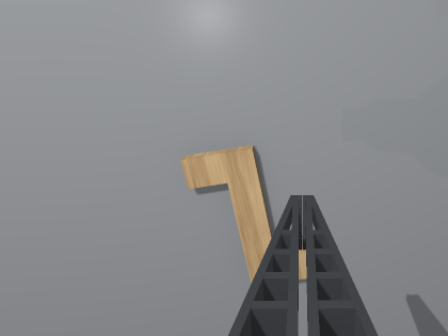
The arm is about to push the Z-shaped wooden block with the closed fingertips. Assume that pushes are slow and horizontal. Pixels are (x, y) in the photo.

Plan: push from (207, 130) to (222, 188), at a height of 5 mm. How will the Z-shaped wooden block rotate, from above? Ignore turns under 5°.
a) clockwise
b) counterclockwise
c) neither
b
